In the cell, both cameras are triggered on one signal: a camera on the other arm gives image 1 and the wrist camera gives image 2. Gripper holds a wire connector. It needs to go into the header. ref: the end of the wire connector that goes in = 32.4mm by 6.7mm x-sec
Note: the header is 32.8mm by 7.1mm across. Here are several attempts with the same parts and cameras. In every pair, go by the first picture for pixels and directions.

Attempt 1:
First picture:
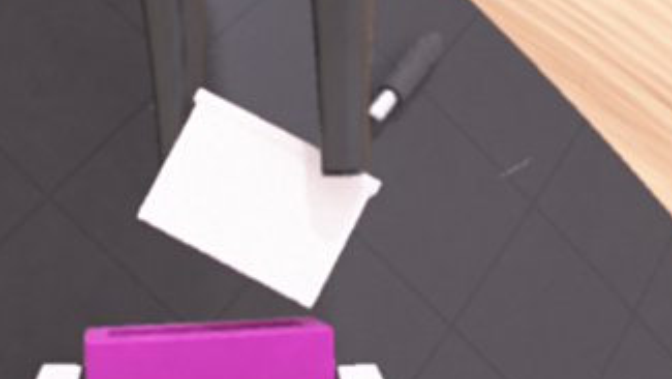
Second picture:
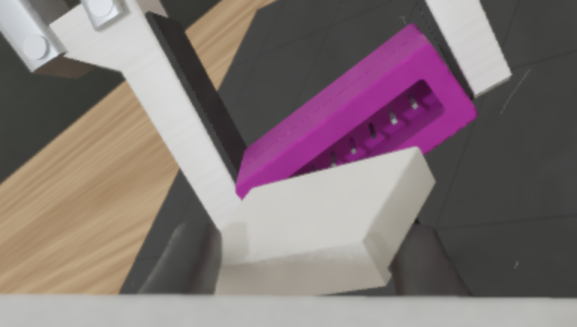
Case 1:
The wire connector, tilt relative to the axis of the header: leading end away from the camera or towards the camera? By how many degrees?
towards, 3.2°

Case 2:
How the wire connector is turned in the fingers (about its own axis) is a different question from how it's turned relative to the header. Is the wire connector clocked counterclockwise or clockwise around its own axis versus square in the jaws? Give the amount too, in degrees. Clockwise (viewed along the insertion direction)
counterclockwise, 31.0°

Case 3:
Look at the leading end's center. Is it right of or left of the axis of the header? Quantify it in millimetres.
right, 3.5 mm
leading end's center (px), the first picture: (224, 262)
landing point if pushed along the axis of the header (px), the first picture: (226, 327)

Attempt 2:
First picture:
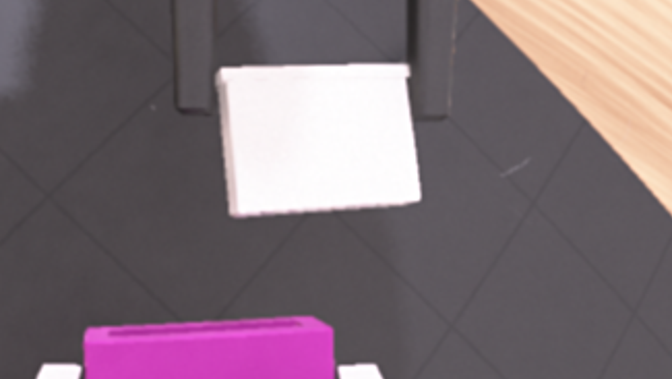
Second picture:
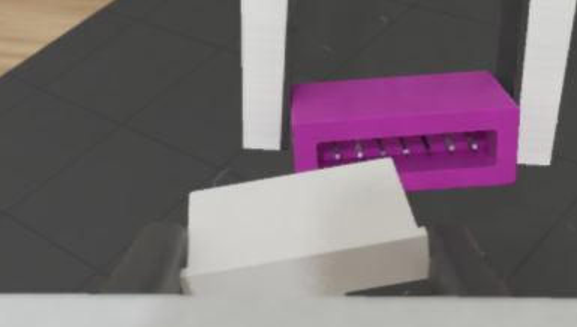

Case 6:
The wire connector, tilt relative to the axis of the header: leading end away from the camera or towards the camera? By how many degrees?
towards, 5.9°

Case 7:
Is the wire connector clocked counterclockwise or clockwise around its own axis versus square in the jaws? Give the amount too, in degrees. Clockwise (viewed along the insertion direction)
counterclockwise, 8.8°

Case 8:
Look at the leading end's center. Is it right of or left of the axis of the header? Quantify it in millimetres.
right, 21.2 mm
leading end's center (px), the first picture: (327, 208)
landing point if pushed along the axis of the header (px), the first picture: (330, 323)

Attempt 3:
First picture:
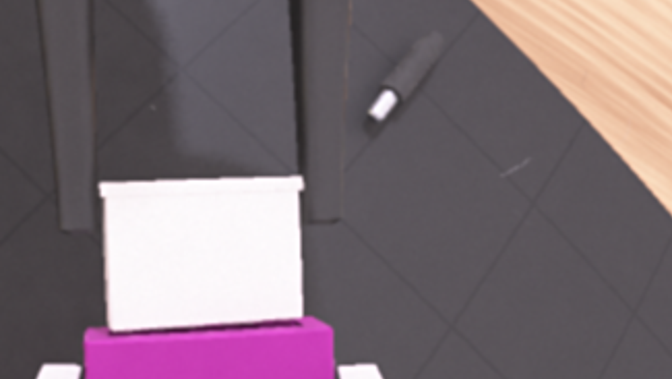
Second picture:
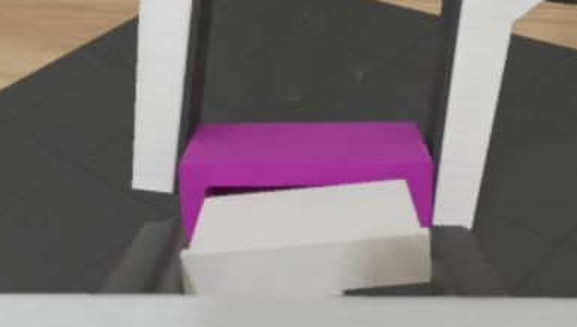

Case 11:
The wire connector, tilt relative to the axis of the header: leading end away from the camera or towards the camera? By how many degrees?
0.0°

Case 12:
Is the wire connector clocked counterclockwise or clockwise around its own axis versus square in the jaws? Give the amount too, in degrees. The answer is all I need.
counterclockwise, 6.2°

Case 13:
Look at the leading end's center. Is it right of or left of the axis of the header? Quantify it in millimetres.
0.0 mm
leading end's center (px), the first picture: (205, 322)
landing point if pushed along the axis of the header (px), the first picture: (205, 328)

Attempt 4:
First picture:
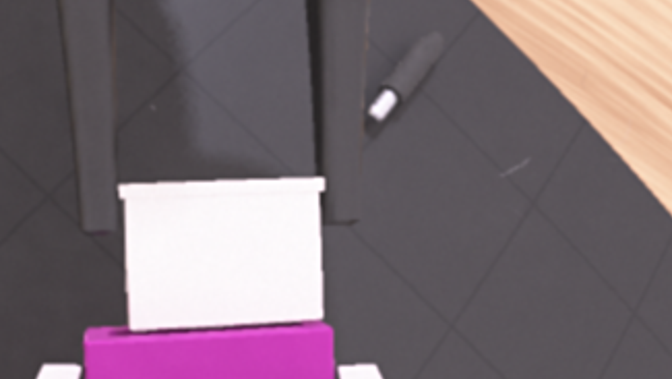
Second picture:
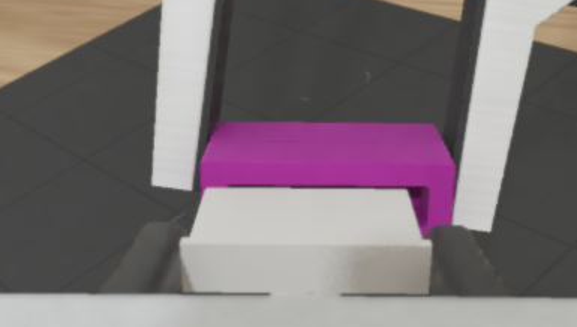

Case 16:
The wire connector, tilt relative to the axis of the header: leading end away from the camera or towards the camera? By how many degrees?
0.0°

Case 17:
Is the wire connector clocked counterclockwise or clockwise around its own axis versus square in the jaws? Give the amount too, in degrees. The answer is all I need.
0.0°

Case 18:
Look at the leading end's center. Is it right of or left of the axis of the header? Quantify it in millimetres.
right, 3.4 mm
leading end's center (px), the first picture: (225, 322)
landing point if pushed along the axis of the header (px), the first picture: (225, 327)
